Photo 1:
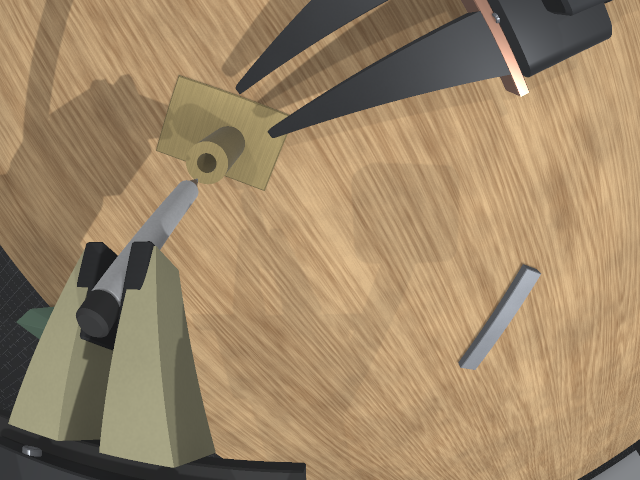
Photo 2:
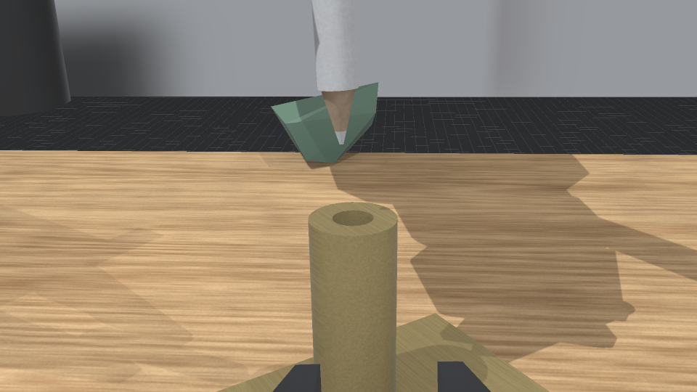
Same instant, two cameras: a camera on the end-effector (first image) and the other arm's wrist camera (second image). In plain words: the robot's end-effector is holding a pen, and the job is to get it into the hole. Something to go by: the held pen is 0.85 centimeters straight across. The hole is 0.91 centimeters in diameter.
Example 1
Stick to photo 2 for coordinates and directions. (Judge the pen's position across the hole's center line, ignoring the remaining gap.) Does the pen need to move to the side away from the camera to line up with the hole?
No

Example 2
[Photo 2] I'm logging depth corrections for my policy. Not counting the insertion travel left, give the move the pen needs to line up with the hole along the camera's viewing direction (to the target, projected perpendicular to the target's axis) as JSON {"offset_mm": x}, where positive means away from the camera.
{"offset_mm": -1.5}

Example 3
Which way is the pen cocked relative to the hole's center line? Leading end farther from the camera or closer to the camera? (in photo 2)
Closer

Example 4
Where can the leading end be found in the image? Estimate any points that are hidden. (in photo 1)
[197, 179]

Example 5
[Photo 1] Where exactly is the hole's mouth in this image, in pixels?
[206, 163]

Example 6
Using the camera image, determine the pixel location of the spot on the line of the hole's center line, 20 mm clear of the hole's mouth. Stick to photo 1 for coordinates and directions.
[193, 175]

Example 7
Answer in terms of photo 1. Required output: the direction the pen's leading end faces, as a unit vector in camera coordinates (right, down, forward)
[0.00, -0.50, 0.86]

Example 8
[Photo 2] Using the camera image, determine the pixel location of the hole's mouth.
[352, 217]

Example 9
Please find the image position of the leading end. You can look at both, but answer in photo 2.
[341, 144]

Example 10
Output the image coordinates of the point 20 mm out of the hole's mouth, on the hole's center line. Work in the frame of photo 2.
[351, 129]

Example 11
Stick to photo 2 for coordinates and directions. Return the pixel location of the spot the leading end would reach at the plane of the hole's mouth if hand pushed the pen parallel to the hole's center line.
[342, 215]

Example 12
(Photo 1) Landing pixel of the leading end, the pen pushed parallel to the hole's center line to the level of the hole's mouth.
[207, 168]
